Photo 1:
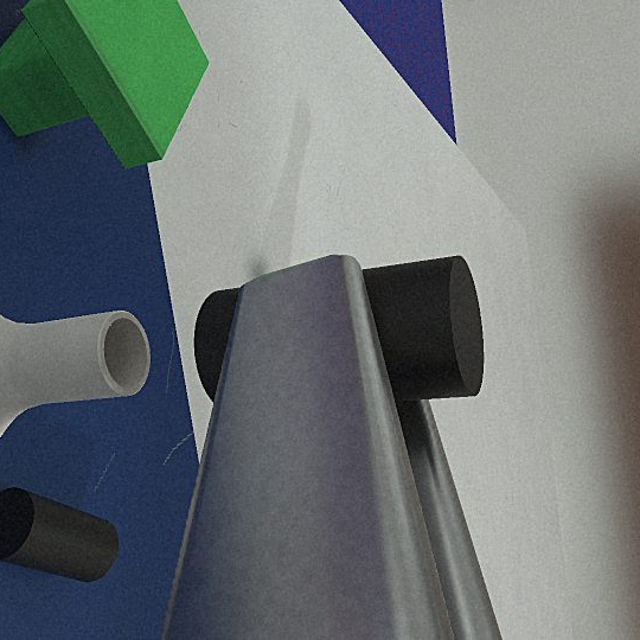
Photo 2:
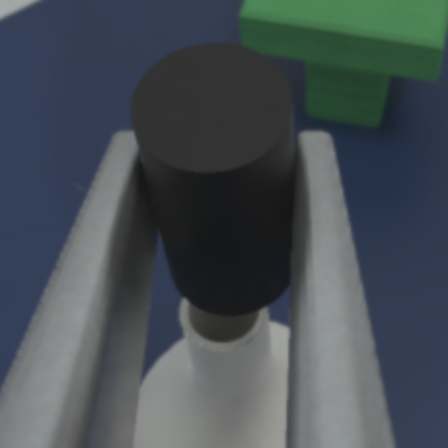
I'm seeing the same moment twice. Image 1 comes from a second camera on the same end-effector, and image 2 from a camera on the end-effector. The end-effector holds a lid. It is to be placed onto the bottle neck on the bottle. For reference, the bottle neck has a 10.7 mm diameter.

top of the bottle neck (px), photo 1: (126, 352)
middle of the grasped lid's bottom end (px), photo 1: (225, 350)
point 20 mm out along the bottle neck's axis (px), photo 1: (271, 334)
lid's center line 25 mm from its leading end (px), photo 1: (433, 329)
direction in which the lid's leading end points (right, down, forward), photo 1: [-0.89, 0.11, 0.45]
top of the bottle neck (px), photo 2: (223, 309)
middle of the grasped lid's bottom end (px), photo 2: (233, 258)
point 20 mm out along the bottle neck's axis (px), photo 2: (209, 224)
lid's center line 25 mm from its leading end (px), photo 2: (214, 127)
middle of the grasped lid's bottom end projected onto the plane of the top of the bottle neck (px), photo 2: (241, 310)
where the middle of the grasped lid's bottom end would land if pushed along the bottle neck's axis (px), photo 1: (135, 361)
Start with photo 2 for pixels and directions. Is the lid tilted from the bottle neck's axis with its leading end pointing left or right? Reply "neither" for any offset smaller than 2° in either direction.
neither
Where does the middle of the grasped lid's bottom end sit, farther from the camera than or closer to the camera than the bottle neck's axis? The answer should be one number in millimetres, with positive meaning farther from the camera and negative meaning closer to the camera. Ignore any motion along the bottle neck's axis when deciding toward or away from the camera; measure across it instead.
-1
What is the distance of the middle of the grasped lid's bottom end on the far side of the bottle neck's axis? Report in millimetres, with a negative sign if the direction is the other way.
-1
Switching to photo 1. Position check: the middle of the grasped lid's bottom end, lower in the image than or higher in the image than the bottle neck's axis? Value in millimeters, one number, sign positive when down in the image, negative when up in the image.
1
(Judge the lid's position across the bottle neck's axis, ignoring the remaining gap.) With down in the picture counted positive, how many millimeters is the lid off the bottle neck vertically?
1 mm
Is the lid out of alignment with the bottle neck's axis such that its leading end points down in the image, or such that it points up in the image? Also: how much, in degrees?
up, 1°
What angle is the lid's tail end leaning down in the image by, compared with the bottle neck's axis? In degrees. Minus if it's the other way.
1
